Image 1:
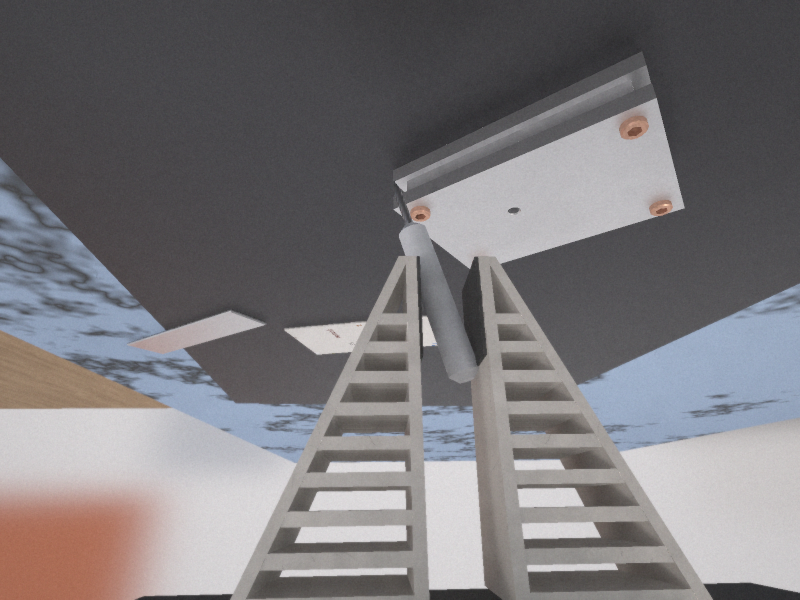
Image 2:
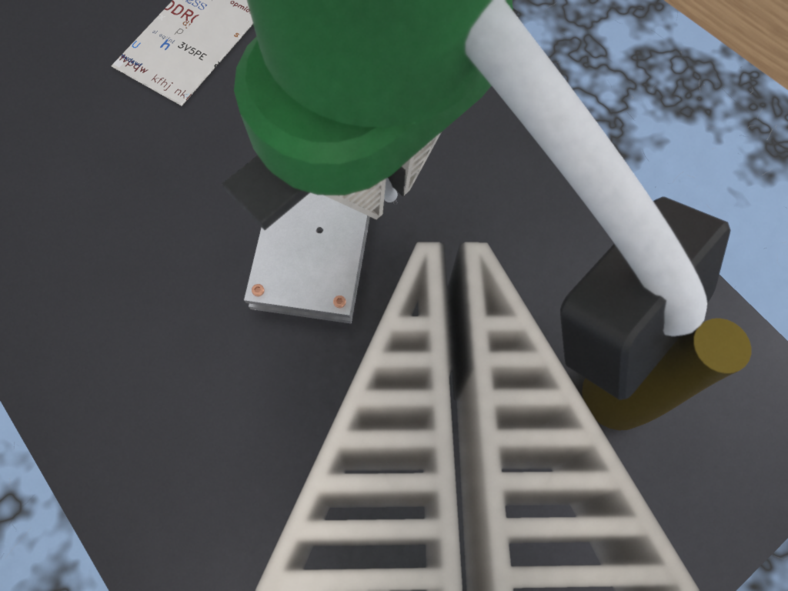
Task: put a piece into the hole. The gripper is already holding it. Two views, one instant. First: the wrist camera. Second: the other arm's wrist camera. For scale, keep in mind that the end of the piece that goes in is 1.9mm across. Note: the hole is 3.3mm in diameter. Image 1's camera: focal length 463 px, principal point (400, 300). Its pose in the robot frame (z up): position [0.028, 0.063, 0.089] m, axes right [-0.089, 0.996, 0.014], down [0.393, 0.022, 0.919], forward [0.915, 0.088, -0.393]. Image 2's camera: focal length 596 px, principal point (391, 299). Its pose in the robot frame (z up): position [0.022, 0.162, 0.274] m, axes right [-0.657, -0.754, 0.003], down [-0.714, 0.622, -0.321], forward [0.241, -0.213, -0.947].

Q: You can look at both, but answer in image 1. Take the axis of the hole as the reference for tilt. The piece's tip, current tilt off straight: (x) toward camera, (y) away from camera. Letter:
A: x
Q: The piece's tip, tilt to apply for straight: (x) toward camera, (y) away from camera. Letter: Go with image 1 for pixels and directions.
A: y
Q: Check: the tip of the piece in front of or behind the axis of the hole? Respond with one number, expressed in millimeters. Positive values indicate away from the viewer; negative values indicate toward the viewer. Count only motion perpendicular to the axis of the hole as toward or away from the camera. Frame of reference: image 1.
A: -23.6
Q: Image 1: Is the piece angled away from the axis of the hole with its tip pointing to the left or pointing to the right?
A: Left
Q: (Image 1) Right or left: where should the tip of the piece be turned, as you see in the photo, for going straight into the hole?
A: right
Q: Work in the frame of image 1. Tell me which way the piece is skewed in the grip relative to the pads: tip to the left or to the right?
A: Left
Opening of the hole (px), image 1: (513, 211)
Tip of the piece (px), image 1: (393, 181)
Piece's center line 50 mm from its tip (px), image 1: (463, 371)
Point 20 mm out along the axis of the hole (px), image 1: (522, 273)
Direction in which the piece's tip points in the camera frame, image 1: [-0.30, -0.89, 0.35]
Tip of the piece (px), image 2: (396, 204)
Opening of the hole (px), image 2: (319, 229)
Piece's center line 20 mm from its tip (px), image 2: (387, 191)
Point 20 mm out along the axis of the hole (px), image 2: (314, 210)
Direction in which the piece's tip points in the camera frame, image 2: [0.21, 0.13, 0.97]
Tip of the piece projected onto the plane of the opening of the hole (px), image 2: (396, 207)
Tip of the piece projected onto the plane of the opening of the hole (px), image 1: (393, 170)
